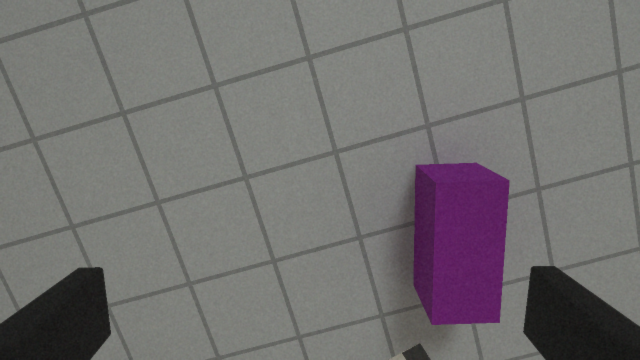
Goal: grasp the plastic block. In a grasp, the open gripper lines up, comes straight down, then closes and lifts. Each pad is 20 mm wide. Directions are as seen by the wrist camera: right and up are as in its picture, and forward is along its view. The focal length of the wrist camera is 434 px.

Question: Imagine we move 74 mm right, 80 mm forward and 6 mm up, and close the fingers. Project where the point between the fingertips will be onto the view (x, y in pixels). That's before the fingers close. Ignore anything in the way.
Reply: (485, 238)

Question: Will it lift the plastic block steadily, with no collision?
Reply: Yes.
